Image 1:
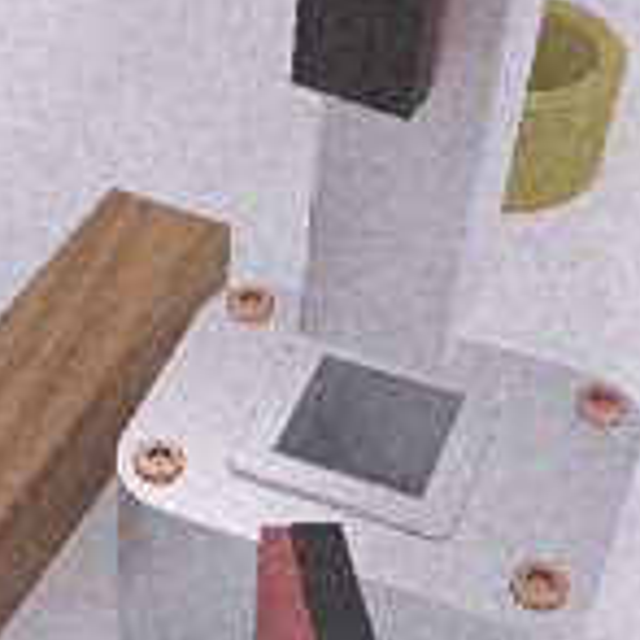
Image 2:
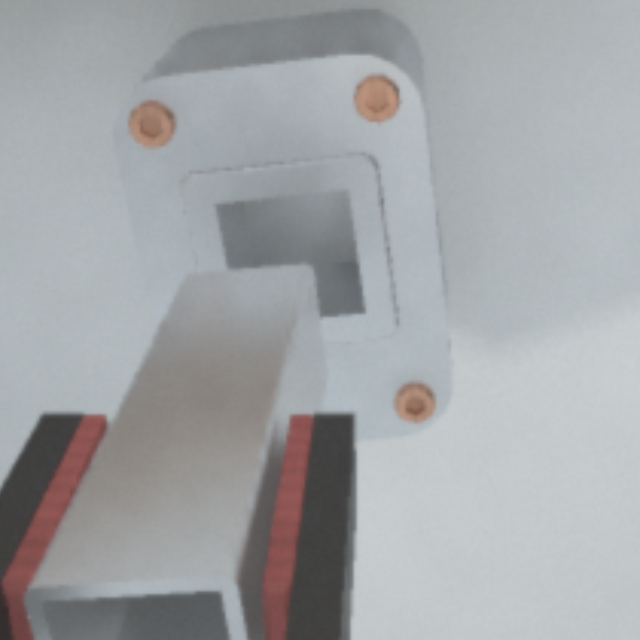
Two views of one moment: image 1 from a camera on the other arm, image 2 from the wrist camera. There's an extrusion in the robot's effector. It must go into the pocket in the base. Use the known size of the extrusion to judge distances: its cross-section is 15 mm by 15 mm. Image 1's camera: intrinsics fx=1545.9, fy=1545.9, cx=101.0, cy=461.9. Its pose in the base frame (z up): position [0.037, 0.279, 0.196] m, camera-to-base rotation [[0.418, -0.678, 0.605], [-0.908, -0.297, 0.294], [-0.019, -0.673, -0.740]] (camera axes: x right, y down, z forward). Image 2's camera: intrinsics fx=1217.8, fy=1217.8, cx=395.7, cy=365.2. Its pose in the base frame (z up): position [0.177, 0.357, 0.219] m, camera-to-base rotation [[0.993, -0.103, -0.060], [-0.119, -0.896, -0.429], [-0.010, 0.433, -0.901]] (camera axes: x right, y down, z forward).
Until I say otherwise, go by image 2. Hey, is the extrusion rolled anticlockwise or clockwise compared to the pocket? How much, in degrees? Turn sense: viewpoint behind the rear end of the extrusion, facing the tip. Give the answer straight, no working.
clockwise, 1°
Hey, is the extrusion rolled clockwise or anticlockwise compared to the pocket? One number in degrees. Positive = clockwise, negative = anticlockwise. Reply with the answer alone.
+1
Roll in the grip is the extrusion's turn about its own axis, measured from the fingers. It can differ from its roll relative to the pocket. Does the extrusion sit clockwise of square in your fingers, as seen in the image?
No
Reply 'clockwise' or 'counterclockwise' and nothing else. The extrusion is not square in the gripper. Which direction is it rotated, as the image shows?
counterclockwise
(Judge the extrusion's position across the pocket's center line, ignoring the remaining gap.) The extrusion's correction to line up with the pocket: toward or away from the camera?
Toward
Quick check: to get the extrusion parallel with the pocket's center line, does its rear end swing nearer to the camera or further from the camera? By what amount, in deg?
0°
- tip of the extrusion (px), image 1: [391, 307]
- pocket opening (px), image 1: [370, 423]
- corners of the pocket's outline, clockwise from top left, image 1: [323, 353], [466, 395], [422, 499], [271, 452]
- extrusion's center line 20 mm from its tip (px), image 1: [416, 145]
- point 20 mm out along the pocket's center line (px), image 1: [392, 286]
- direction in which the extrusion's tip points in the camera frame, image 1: [0.03, 0.66, 0.75]
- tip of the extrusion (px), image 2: [256, 329]
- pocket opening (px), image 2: [291, 259]
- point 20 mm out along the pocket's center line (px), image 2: [276, 322]
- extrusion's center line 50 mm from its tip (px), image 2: [171, 591]
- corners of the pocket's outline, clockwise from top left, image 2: [215, 204], [348, 189], [365, 313], [238, 326]
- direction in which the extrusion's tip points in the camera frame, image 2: [0.03, -0.43, 0.90]
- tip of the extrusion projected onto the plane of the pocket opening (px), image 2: [273, 268]
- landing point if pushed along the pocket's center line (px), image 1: [370, 441]
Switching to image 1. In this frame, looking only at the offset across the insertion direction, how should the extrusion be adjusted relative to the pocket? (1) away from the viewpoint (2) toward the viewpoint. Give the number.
1
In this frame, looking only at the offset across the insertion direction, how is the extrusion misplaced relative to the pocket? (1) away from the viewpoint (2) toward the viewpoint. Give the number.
2
